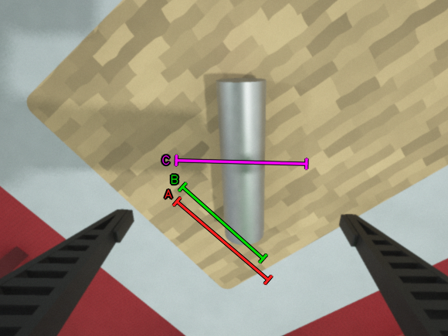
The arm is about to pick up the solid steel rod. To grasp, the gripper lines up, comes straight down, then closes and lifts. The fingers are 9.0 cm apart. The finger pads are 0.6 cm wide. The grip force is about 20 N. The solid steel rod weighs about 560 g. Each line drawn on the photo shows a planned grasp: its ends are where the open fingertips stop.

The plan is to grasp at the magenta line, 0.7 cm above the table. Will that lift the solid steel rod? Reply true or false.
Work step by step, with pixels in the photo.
Open fingertips: (176, 160) and (306, 163)
Way in: clear.
The fingers overlap it by 2.2 cm from their tips.
Width at the pads: 2.8 cm
Once gripped, the pads press on it head-on.
Weight: about 560 g
Center of mass: (243, 165), 0.1 cm horizontally from the middle of where it's gripped
The pads can hold that.
Answer: true
